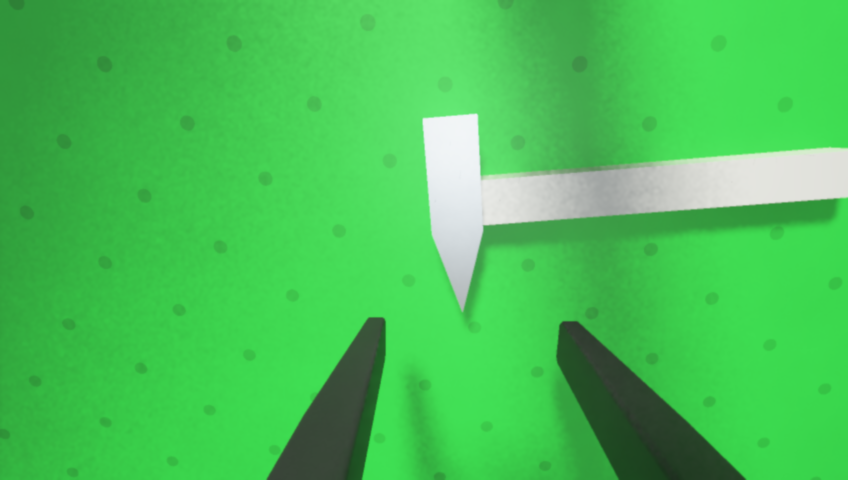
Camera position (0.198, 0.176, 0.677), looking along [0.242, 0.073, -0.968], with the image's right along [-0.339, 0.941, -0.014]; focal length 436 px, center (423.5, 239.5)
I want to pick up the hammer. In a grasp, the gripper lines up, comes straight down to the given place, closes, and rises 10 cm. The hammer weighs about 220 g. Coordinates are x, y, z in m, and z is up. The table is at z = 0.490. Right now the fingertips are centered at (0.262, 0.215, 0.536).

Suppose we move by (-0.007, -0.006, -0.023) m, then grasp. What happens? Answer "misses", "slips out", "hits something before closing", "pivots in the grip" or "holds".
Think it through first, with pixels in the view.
Open fingertips: (383, 290) and (535, 293)
Their height above the table: 0.023 m
Way in: clear.
Between the pads: nothing. They close 0.003 m short of it.
Answer: misses
